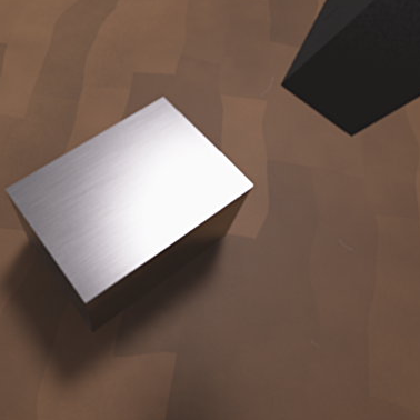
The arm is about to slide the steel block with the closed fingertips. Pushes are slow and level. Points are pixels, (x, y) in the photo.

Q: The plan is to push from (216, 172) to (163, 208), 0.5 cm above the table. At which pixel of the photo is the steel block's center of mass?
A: (127, 215)

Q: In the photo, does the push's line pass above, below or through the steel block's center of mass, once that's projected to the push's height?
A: Through it

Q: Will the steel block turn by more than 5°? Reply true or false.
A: false
